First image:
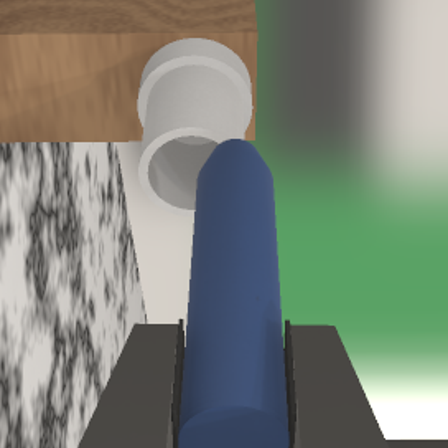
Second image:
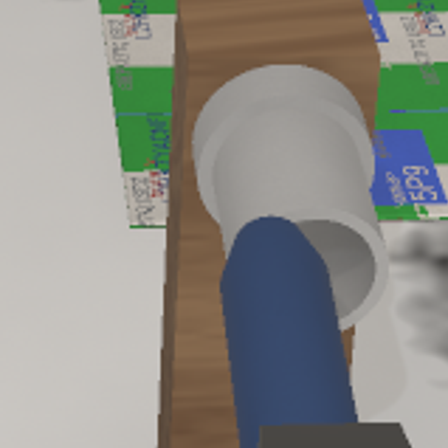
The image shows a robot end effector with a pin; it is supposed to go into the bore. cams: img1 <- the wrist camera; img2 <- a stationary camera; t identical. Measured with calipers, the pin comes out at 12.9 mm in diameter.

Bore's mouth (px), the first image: (192, 174)
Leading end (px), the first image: (235, 159)
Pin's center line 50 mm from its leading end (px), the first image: (234, 369)
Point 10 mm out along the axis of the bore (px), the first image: (191, 206)
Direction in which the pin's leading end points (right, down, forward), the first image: [0.02, -0.59, 0.80]
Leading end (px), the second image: (268, 245)
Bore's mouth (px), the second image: (310, 274)
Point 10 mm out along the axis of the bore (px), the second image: (321, 321)
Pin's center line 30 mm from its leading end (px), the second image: (294, 404)
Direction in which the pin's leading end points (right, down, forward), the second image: [-0.14, -0.52, 0.84]
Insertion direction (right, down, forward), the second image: [-0.17, -0.50, 0.85]
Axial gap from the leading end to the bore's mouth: 4.9 mm
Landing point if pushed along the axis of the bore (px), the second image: (264, 222)
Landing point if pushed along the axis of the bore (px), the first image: (234, 144)
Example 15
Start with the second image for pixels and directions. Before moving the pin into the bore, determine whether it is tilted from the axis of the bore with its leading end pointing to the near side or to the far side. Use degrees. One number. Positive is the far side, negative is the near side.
-1
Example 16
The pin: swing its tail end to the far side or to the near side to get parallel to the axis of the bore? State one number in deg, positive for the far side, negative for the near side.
-1
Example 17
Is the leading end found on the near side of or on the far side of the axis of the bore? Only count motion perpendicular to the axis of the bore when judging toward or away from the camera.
Near side
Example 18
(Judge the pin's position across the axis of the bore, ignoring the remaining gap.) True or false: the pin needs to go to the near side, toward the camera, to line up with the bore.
False
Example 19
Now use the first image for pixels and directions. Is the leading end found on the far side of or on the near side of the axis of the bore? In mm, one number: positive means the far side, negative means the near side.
-6.4
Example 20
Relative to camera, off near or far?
Near
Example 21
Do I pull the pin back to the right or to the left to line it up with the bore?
left
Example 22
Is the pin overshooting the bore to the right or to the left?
right
